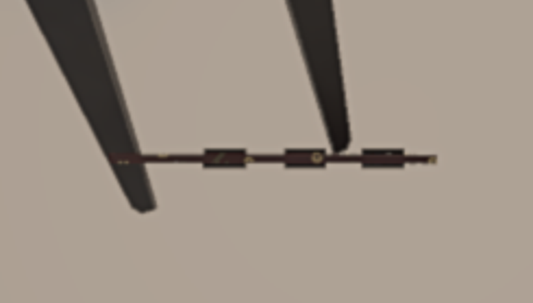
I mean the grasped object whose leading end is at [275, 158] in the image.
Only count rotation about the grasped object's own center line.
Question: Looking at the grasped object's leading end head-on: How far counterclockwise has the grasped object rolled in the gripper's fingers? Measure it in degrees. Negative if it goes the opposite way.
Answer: -17
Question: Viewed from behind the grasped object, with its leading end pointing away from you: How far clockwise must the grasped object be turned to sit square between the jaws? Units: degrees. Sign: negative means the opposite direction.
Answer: 17
